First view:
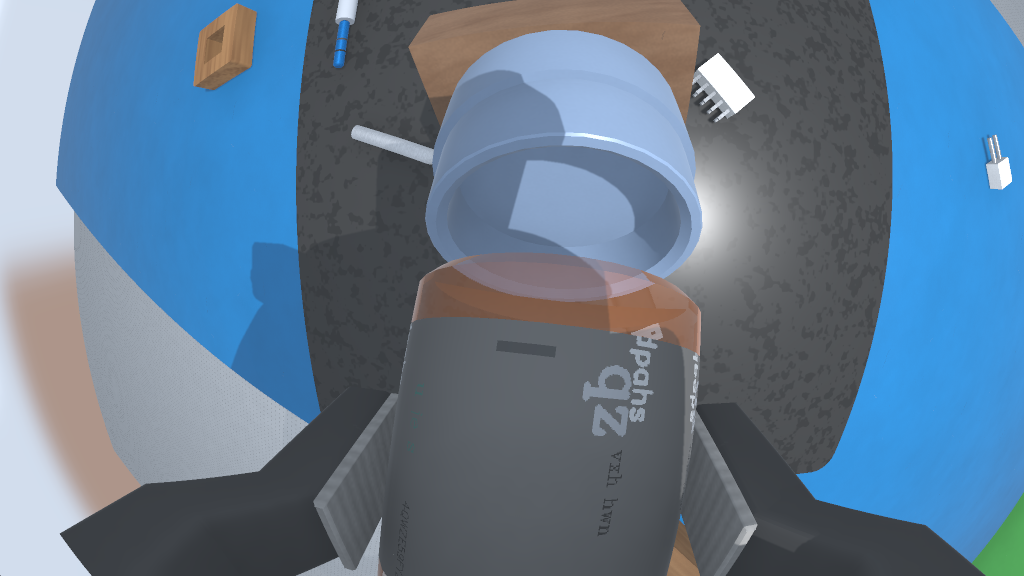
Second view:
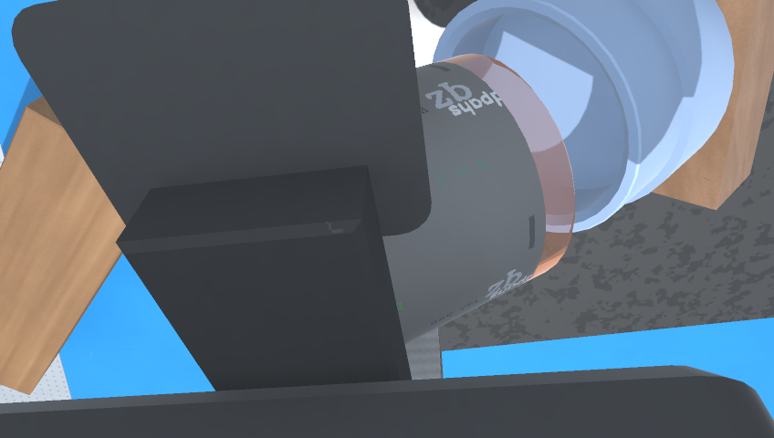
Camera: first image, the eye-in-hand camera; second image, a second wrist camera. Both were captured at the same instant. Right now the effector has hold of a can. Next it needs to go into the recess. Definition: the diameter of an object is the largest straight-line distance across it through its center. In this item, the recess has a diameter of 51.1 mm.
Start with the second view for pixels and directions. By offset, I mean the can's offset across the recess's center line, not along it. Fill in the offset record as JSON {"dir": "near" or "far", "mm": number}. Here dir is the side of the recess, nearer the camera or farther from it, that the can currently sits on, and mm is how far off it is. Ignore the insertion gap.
{"dir": "near", "mm": 6}
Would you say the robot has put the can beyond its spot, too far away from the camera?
No
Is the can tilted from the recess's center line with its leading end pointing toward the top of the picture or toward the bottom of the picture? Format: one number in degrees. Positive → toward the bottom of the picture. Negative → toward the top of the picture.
11
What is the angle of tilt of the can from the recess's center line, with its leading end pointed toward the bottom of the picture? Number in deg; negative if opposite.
11
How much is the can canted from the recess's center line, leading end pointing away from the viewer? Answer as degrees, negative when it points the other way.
-5
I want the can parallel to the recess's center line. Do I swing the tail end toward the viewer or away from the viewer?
Toward
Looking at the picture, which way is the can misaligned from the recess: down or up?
Down
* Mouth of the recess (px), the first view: (563, 242)
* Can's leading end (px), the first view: (559, 301)
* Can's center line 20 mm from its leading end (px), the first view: (545, 416)
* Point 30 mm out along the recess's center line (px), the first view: (559, 381)
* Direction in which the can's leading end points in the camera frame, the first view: [0.14, -0.95, 0.27]
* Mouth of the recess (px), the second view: (517, 126)
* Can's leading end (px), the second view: (494, 167)
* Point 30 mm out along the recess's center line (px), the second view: (428, 184)
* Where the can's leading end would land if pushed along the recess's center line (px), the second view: (544, 133)
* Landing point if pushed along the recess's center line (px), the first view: (561, 221)
